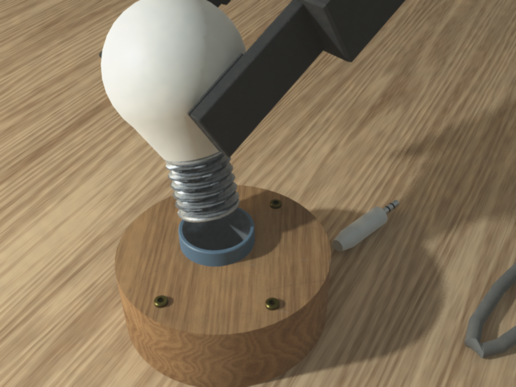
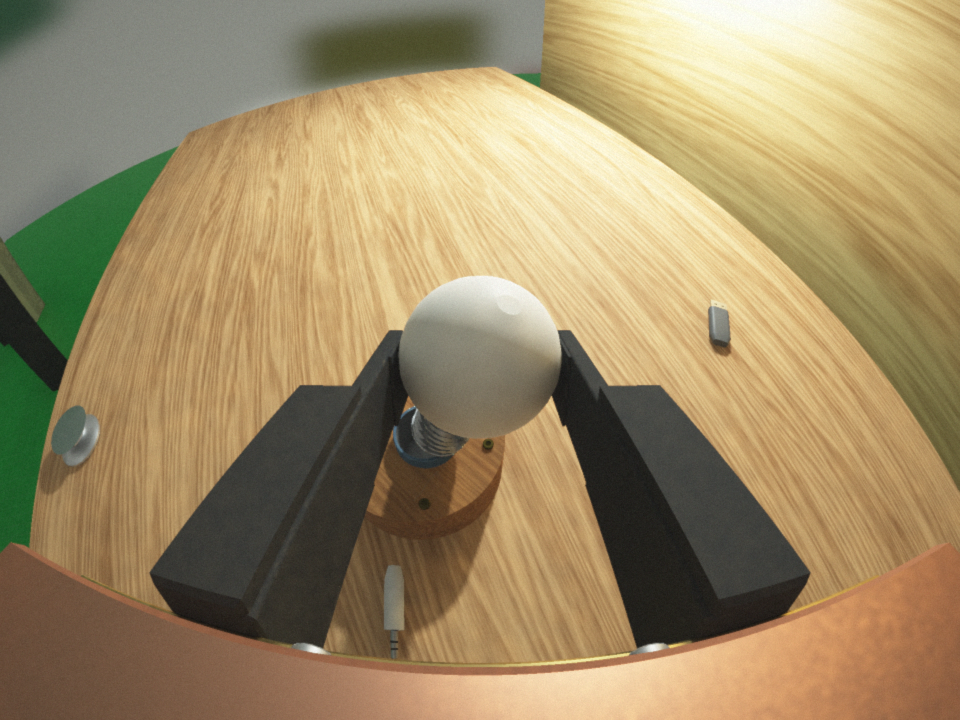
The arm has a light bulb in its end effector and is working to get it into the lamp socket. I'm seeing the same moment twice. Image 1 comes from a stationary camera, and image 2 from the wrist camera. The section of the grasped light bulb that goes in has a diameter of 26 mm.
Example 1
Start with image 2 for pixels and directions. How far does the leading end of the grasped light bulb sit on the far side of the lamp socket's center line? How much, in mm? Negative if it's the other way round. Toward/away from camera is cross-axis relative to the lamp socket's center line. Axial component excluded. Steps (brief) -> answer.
Image 2: leading end at [438, 431], lamp socket at [425, 431]
Image 1: leading end at [209, 209], lamp socket at [216, 226]
Let g be the gap along the axis, d the offset away from image 2's camera, and s the offset to the right in image 2
s ≈ 6.0 mm
In image 2 it looks -1.2 mm out along the axis: 0.5 g + 0.87 d - 0.03 s = -1.2
In image 1 it looks 7.2 mm out along the axis: 0.76 g - 0.49 d + 0.44 s = 7.2
Solving: g = 3.8 mm, d = -3.4 mm
So: -3.4
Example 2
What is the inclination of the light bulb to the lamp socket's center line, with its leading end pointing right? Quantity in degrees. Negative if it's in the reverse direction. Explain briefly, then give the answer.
Leading end at [438, 431]
50 mm back along its center line: [472, 370]
If it were straight, that would be at [427, 360]
The difference has a component of 42.8 px right
At about 2.89 px/mm, that's 42.8 / 2.89 = 14.8 mm
Its tail end leans asin(14.8 / 50) = 17° that way, so its leading end points left
So: -17
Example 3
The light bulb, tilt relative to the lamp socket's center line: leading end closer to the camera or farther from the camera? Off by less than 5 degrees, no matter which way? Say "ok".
farther
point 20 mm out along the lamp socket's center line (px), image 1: [213, 187]
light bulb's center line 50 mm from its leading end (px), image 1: [180, 88]
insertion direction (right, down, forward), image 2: [0.00, 0.62, 0.78]
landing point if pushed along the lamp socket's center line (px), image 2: [439, 435]
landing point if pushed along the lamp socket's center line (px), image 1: [210, 216]
